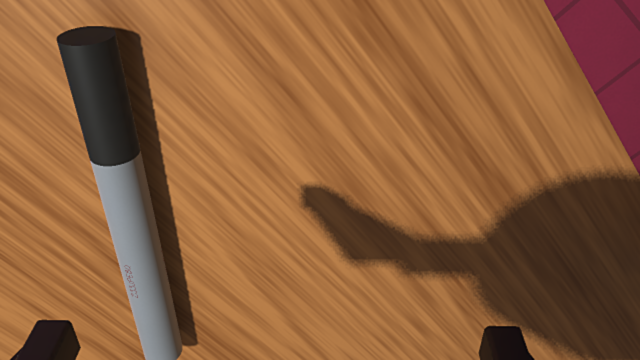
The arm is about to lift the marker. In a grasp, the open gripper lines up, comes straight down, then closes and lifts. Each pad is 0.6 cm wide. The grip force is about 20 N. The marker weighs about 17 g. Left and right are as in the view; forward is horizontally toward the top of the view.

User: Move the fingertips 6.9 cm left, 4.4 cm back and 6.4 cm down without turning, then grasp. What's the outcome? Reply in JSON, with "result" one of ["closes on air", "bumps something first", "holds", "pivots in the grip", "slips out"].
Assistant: {"result": "closes on air"}
